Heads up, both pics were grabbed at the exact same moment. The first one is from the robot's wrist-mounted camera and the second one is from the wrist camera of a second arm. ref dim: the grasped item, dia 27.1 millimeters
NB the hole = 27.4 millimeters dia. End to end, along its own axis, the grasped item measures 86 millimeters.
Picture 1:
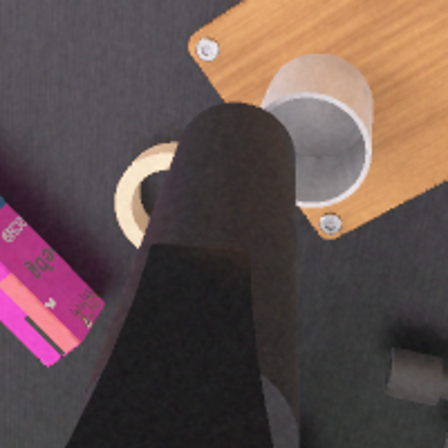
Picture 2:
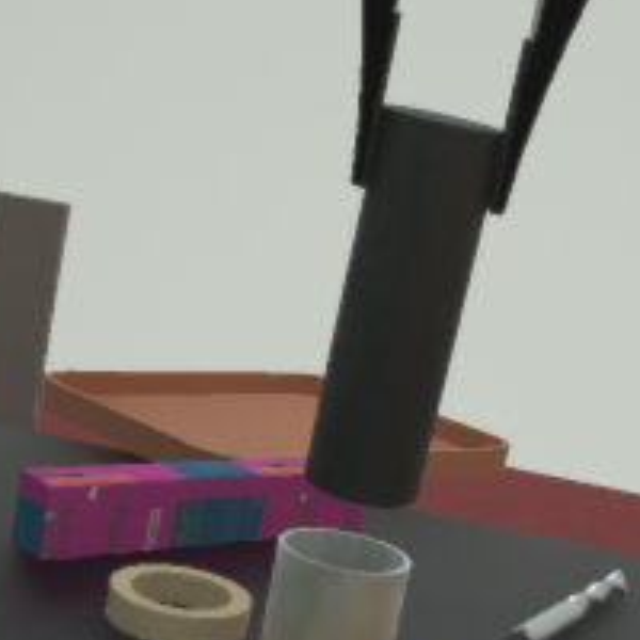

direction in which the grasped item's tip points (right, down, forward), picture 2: [-0.22, 0.92, 0.33]
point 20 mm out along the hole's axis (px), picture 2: (362, 464)
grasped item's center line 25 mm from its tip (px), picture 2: (383, 382)
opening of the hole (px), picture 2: (345, 550)
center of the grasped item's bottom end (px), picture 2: (361, 483)
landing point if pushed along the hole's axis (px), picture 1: (244, 138)
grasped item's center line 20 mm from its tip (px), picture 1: (229, 197)
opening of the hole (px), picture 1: (308, 151)
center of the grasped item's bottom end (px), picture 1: (236, 158)

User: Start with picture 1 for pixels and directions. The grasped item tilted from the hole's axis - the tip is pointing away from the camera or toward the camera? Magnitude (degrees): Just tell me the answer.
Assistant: 2 deg away

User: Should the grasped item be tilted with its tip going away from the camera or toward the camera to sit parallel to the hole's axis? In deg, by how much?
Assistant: 2 deg toward
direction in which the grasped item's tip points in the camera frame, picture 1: [0.04, -0.31, 0.95]
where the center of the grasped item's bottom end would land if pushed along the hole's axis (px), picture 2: (351, 532)

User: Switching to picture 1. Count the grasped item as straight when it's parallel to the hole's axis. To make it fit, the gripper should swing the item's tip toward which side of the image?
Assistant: Right

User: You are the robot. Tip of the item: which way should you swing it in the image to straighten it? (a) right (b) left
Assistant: a
